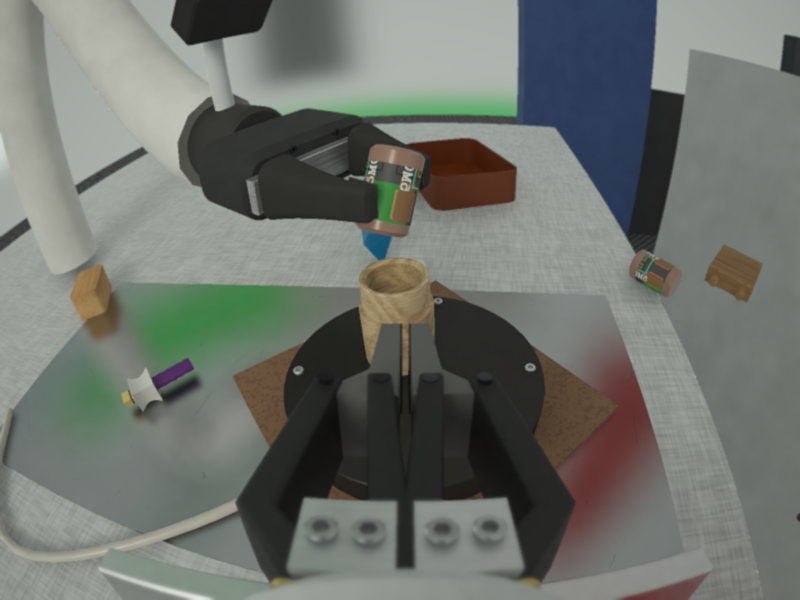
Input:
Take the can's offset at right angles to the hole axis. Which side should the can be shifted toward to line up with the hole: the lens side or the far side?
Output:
the lens side
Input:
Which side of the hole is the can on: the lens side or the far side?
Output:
the far side
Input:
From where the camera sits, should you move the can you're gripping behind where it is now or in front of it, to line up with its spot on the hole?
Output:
In front
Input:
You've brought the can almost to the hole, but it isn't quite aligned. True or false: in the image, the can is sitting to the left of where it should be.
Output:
True
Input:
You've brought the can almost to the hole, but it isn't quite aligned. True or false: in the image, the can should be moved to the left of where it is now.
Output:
False
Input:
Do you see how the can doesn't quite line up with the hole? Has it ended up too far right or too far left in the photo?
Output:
It's ended up too far left.
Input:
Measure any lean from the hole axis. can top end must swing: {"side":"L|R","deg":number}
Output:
{"side":"L","deg":17}
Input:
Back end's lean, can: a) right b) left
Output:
a
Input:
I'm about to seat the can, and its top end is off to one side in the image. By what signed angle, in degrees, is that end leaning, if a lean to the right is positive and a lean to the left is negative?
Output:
17°
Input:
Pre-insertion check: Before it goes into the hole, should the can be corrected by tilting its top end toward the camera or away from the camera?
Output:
Its top end should be tilted 22° toward the camera.
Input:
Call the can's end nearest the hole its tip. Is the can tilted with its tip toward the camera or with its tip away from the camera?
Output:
It's tilted 22° with its tip toward the camera.
